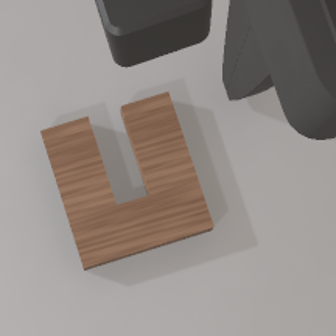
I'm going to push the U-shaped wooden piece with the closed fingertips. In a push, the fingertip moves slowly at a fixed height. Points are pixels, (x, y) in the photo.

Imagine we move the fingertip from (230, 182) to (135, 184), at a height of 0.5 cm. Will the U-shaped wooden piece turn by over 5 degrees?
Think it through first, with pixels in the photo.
In the photo, it goes mostly left.
The center of mass is at (127, 186).
The push's line passes through the center of mass.
Pushing left, through the center of mass, slides it with almost no turn.
Answer: No.
